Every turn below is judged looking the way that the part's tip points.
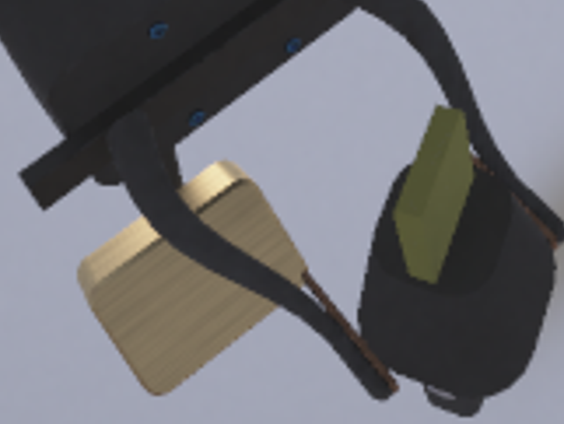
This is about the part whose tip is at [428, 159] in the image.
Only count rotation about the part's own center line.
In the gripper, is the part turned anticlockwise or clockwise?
clockwise
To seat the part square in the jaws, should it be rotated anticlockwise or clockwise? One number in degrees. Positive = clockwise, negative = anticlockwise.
-29
